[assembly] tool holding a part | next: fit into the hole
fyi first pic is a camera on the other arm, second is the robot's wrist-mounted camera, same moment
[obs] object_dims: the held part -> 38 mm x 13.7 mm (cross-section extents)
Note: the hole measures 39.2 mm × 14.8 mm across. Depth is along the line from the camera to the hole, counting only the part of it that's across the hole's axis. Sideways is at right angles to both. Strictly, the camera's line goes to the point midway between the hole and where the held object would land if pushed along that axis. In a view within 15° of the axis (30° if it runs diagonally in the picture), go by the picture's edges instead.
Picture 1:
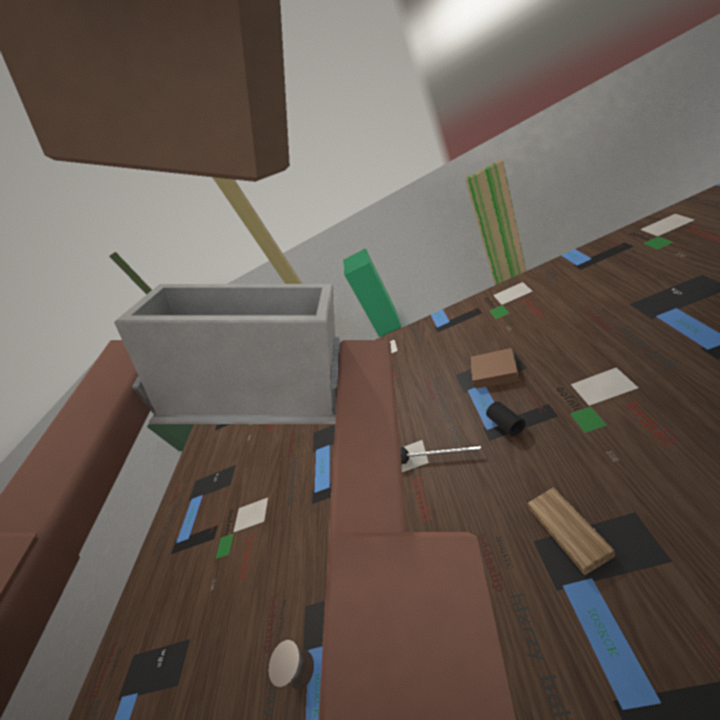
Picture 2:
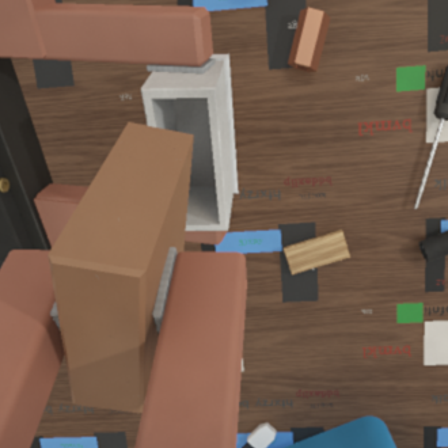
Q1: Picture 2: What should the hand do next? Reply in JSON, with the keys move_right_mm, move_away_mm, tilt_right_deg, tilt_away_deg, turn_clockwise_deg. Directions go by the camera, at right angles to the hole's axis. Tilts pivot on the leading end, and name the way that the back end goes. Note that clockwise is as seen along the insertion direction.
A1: {"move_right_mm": 4.2, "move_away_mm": 2.6, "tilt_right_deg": 0, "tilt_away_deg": -4, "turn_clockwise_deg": -12}

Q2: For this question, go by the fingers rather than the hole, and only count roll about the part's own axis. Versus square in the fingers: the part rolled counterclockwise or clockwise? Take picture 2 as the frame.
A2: clockwise

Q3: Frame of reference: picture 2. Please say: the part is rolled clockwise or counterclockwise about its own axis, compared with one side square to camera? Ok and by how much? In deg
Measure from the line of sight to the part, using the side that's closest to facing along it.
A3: counterclockwise, 15°
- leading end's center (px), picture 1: [174, 165]
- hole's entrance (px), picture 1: [234, 300]
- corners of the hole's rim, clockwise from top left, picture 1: [130, 315], [163, 287], [322, 287], [316, 315]
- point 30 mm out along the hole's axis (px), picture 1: [199, 146]
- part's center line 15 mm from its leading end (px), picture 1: [147, 53]
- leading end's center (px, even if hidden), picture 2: [159, 201]
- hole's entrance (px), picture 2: [188, 167]
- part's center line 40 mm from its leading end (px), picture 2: [111, 326]
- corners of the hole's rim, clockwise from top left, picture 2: [151, 98], [207, 97], [219, 224], [173, 225]
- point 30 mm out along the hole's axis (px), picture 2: [171, 222]
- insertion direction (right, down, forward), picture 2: [0.00, -0.64, 0.77]
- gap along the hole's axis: 27 mm
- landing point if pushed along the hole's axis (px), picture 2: [177, 154]
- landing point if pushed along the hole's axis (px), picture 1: [211, 305]

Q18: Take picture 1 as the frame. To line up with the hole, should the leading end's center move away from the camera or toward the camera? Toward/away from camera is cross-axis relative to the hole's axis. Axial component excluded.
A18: away

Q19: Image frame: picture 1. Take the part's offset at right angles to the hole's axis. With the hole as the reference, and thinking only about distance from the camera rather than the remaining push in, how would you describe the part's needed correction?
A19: Further from the camera
